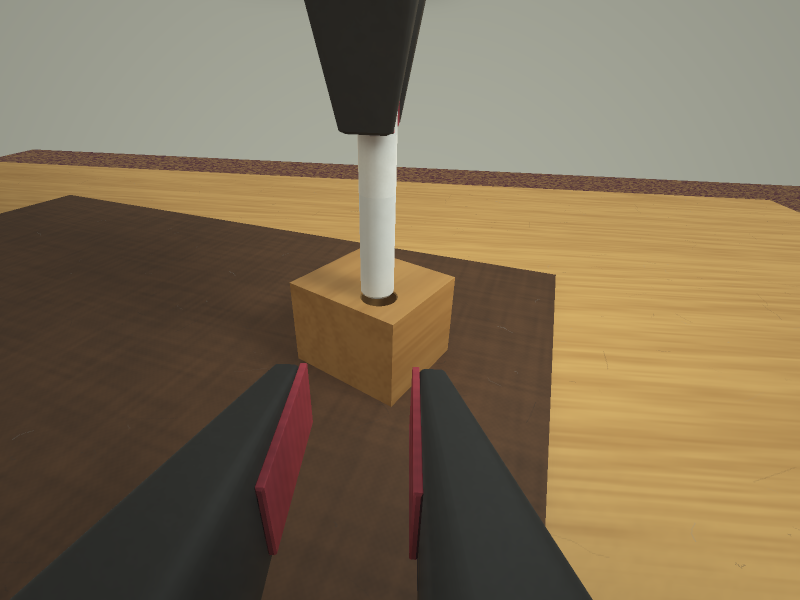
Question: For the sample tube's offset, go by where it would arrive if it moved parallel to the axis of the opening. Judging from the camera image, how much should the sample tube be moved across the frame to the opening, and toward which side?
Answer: 0.7 mm toward the right
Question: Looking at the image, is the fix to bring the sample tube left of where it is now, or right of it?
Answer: The fix is to bring it right.
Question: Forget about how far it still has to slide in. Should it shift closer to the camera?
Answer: Yes
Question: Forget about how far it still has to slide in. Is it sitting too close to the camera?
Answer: No
